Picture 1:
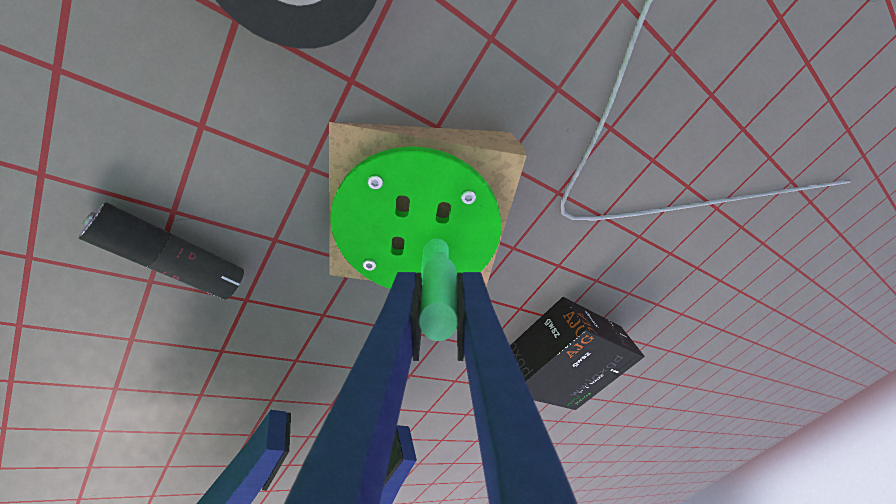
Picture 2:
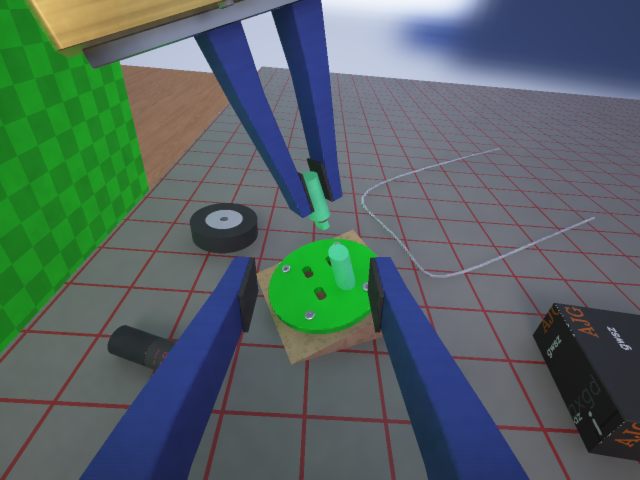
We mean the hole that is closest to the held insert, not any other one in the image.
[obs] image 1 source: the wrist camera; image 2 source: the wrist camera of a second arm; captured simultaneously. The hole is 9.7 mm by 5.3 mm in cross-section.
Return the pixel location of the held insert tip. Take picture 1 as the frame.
(440, 263)
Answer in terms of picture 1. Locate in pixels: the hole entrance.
(443, 213)
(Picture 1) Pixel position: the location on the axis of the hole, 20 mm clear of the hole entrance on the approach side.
(441, 243)
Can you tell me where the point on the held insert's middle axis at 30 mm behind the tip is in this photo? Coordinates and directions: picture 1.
(438, 321)
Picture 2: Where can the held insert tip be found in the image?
(322, 225)
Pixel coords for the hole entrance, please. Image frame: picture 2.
(331, 260)
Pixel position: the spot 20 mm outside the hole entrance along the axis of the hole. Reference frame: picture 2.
(324, 236)
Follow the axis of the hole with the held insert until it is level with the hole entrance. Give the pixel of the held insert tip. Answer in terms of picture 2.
(332, 262)
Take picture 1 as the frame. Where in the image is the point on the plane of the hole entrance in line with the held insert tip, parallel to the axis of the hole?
(442, 216)
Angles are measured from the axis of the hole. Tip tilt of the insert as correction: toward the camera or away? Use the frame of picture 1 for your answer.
As correction, the tip should be tilted 8° toward the camera.
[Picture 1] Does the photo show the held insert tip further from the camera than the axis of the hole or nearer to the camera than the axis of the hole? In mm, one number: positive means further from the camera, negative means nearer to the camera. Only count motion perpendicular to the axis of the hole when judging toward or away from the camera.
1.5
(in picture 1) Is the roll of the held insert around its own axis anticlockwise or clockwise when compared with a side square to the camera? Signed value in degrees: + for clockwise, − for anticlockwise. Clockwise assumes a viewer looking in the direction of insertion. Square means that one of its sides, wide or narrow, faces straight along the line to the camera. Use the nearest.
-2
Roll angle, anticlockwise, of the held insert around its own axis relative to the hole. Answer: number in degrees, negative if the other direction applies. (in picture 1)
10
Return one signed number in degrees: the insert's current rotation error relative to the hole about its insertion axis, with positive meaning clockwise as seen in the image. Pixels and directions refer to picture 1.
-10
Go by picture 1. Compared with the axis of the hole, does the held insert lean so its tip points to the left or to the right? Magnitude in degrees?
Left, 1°
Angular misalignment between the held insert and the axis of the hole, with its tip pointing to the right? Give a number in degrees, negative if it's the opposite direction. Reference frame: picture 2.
2
